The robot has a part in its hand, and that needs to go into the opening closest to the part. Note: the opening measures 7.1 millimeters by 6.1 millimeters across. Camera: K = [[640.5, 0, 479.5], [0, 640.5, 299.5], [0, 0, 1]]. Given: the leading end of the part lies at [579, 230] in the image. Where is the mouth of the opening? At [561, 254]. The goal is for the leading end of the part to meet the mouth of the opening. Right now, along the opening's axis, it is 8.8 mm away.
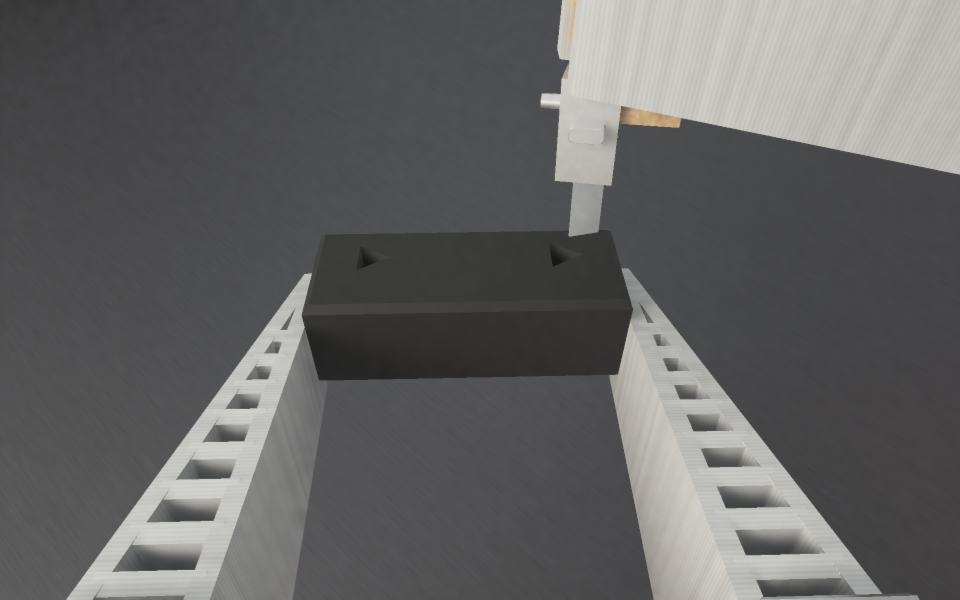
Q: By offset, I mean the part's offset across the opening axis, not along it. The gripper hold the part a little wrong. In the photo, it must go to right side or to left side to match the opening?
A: Left side
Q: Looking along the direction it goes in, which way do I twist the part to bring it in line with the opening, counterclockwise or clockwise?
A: Twist it 14° counterclockwise.
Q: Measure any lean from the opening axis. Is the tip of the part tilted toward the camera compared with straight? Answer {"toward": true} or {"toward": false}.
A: {"toward": true}
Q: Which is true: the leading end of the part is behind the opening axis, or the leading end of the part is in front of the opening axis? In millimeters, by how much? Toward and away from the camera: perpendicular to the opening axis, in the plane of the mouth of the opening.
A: 4 mm in front
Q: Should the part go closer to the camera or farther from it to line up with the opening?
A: Farther
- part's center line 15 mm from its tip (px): [587, 149]
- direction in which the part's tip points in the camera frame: [0.00, 0.83, 0.56]
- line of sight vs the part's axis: 63°
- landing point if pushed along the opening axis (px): [574, 268]
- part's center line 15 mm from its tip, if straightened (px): [589, 156]
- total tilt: 9°
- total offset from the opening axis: 5 mm
